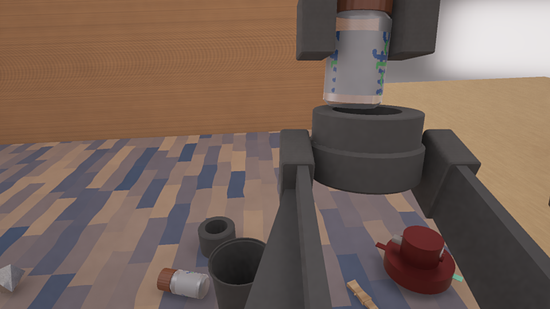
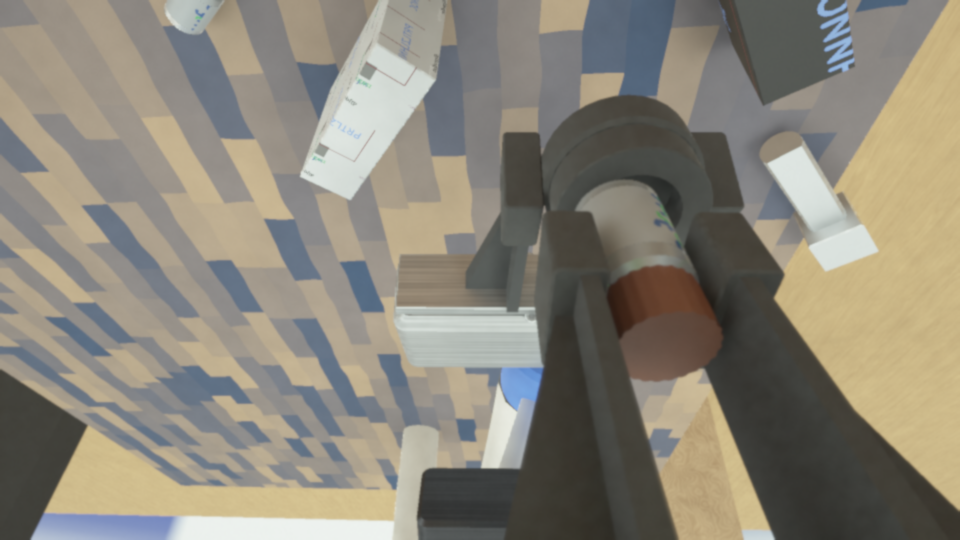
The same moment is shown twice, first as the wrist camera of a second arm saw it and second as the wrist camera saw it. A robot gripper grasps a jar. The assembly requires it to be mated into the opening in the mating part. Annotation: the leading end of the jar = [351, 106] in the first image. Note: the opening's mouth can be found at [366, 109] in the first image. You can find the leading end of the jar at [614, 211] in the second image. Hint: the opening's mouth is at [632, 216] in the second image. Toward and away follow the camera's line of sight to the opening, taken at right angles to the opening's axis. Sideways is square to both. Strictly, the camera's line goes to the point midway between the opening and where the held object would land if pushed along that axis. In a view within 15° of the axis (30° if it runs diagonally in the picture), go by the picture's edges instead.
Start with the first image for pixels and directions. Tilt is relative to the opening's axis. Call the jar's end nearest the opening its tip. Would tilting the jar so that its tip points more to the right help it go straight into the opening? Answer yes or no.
yes
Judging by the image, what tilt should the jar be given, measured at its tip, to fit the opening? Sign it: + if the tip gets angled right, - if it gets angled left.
2°
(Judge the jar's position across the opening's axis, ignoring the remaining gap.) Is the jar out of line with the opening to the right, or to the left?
left
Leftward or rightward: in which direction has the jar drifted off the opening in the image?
Leftward
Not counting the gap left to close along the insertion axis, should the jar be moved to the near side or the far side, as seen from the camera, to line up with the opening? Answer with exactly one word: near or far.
near
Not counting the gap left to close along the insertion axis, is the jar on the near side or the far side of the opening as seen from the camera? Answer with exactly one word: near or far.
far
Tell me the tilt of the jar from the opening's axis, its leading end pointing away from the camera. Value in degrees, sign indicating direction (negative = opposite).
-2
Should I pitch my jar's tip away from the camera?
Yes.
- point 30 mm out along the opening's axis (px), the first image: [374, 17]
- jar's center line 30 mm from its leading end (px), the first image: [360, 15]
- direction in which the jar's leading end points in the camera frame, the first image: [-0.03, 0.96, 0.26]
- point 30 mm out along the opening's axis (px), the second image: [663, 307]
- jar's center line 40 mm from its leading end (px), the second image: [663, 339]
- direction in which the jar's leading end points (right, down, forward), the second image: [-0.02, -0.66, 0.75]
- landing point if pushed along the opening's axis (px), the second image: [613, 209]
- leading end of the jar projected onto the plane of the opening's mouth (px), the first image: [351, 109]
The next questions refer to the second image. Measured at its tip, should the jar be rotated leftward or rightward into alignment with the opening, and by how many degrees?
Rightward, 2°
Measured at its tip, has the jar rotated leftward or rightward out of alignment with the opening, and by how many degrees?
Leftward, 2°
